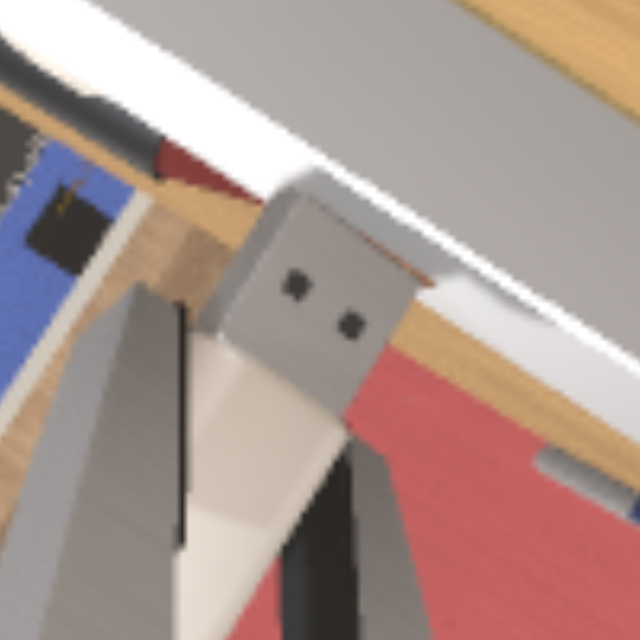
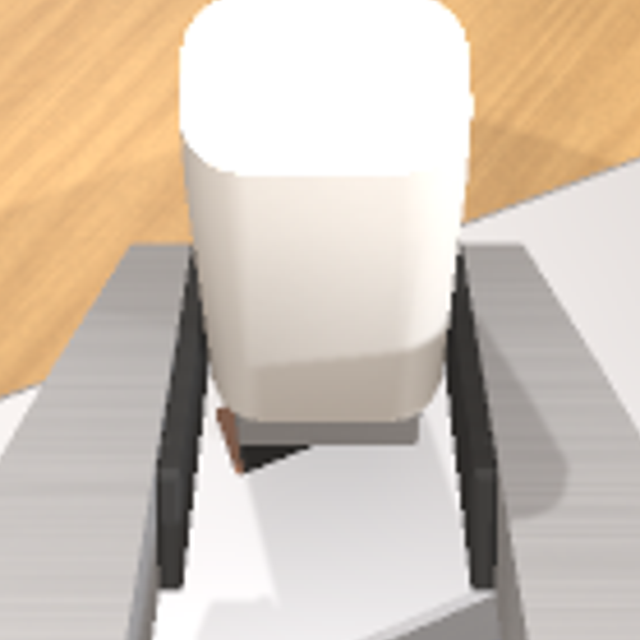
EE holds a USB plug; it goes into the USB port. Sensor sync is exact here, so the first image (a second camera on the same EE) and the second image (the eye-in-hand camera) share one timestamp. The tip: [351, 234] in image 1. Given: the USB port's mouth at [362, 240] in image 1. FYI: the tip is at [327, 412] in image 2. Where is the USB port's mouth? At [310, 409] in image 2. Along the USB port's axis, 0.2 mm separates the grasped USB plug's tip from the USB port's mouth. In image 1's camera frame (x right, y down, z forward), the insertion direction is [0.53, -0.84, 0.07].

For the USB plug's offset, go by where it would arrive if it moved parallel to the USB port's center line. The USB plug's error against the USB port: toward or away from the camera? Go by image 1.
Toward
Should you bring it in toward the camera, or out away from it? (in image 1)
Out away from it
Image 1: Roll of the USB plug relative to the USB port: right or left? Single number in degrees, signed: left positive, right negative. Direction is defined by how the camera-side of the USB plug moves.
-22
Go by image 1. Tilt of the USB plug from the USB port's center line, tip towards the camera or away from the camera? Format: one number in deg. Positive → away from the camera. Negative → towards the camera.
1
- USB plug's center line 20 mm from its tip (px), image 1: [204, 472]
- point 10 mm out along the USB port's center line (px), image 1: [288, 357]
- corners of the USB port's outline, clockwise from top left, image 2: [213, 409], [380, 344], [407, 408], [236, 477]
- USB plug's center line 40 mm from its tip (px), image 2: [325, 123]
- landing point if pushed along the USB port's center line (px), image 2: [327, 413]
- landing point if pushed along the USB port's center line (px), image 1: [352, 232]
